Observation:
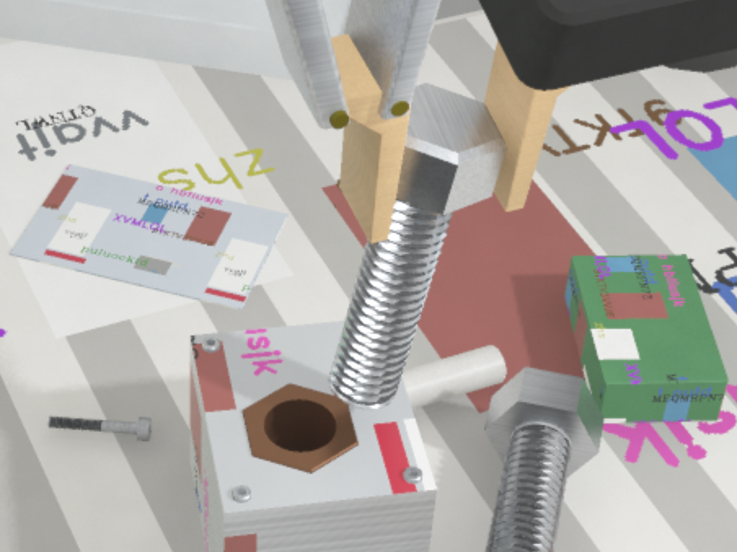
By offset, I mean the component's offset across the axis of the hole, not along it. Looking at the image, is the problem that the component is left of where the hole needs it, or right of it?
It's right of it.
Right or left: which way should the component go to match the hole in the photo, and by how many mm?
Left, 16 mm
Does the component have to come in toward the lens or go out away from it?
in
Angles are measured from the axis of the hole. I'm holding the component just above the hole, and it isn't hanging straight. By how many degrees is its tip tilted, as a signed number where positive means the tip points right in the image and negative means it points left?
-9°
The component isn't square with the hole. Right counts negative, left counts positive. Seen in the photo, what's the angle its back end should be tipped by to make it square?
9°
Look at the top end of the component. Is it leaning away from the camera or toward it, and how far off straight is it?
Away from the camera, 5 degrees
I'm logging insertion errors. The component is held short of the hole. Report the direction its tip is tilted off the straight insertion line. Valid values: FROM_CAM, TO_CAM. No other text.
TO_CAM
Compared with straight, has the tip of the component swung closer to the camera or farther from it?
closer
